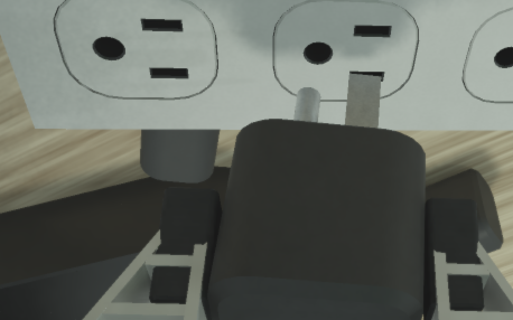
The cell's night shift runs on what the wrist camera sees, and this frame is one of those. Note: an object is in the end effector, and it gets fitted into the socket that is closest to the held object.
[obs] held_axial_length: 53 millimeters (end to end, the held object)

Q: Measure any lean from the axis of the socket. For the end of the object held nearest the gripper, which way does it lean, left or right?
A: left

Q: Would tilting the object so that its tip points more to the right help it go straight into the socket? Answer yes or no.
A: no

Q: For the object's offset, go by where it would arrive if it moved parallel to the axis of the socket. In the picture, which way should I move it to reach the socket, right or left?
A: right

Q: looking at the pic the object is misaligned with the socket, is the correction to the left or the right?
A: to the right

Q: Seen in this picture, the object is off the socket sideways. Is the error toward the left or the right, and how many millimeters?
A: Toward the left, 2.6 mm

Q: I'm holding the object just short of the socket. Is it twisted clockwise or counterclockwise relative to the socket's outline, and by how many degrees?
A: Counterclockwise, 2 degrees.

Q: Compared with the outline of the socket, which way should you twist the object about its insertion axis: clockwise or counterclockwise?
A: Twist it clockwise.

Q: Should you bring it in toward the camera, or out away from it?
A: Out away from it

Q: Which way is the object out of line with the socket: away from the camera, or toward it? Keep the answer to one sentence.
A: It is out of line toward the camera.

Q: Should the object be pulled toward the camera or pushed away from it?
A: pushed
